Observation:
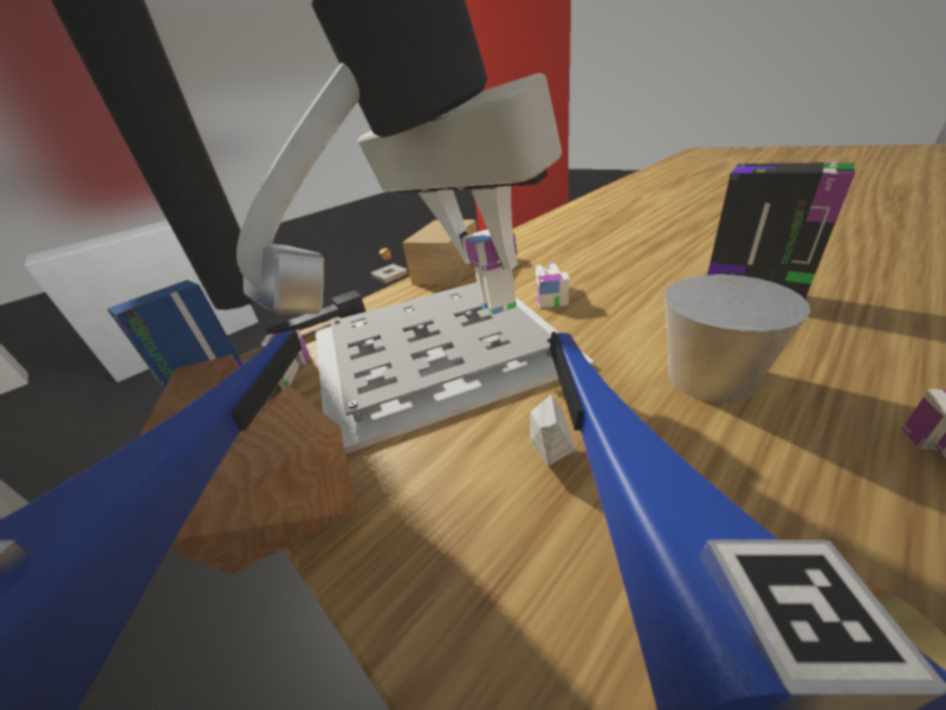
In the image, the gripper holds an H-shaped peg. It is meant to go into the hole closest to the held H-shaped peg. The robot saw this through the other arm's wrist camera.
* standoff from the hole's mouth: 26.0 mm
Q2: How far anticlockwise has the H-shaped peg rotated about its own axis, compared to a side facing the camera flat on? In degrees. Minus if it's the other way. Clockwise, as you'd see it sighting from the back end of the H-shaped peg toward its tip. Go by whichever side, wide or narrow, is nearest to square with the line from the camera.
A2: +21
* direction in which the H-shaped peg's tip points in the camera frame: [0.18, 0.86, 0.47]
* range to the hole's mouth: 28.7 cm
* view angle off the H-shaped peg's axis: 68°
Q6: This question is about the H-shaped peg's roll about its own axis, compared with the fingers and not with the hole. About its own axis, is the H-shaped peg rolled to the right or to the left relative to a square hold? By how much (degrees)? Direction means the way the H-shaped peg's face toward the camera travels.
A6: left, 20°
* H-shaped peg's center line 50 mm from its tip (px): (487, 235)
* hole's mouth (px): (494, 340)
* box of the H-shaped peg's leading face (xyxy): [484, 301, 514, 314]
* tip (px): (499, 307)
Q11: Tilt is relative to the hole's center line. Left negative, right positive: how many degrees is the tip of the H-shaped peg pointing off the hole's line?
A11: 4°
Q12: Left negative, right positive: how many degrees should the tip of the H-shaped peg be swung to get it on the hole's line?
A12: -4°
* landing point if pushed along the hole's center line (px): (502, 339)
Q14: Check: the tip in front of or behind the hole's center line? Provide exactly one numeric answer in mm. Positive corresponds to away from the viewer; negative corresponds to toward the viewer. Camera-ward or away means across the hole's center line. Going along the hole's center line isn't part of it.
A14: +0.7
